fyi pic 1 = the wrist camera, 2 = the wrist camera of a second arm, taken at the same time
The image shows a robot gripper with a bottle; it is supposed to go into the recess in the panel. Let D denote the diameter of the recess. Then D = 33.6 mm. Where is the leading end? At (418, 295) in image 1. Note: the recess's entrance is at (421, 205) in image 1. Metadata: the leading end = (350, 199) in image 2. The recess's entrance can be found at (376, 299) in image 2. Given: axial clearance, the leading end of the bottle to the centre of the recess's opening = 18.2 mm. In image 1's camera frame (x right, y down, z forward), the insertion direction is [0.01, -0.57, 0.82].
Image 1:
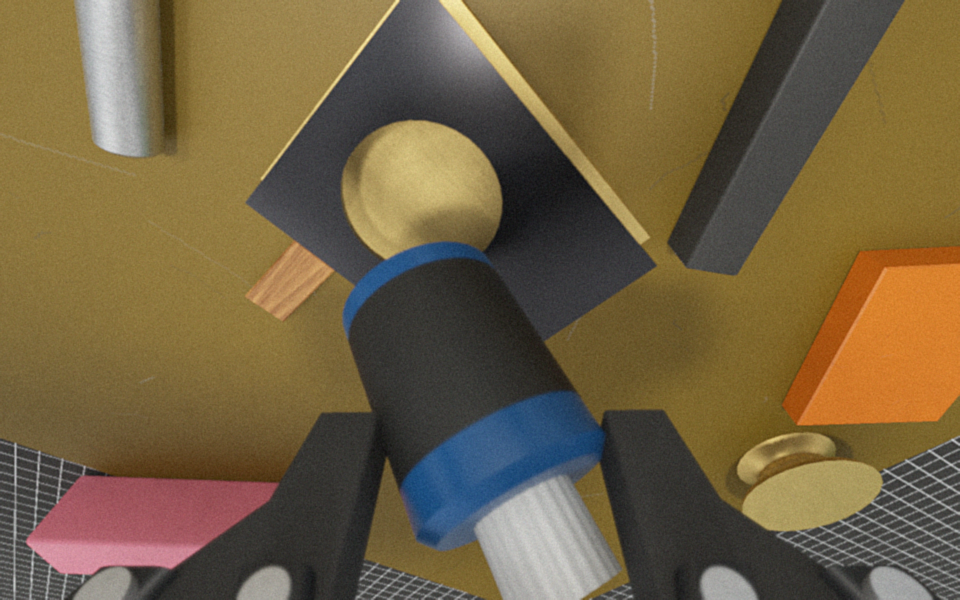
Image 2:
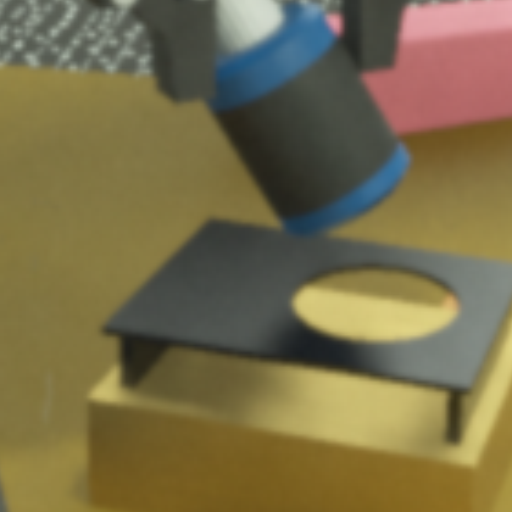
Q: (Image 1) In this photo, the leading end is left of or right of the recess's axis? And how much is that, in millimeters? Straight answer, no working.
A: 4.0 mm right
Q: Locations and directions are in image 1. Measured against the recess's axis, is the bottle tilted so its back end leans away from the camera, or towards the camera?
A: Away
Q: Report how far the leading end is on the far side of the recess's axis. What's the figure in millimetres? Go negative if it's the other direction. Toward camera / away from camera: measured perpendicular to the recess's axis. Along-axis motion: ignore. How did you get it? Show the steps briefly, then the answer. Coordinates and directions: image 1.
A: Image 1: leading end at (418, 295), recess at (421, 205)
Image 2: leading end at (350, 199), recess at (376, 299)
Let g be the gap along the axis, d the offset away from image 1's camera, and s the offset to the right in image 1
s ≈ 4.0 mm
In image 1 it looks 15.9 mm out along the axis: 0.4 g + 0.91 d - 0.05 s = 15.9
In image 2 it looks 20.0 mm out along the axis: 0.89 g + 0.44 d - 0.11 s = 20.0
Solving: g = 18.2 mm, d = 9.7 mm
Final answer: 9.7
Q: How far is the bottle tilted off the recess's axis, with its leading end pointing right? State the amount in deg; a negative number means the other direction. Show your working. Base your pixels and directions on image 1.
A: Leading end at (418, 295)
30 mm back along its center line: (489, 437)
If it were straight, that would be at (389, 424)
The difference has a component of 107.2 px right
At about 7.07 px/mm, that's 107.2 / 7.07 = 15.2 mm
Its back end leans asin(15.2 / 30) = 30° that way, so its leading end points left
Final answer: -30
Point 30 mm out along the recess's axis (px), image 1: (397, 282)
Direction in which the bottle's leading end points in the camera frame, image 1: [-0.43, -0.72, 0.54]
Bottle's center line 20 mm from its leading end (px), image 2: (301, 118)
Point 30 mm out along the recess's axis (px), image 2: (382, 162)
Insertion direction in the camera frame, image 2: [-0.06, 0.95, 0.30]
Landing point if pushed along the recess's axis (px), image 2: (347, 280)
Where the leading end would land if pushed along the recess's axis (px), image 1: (429, 249)
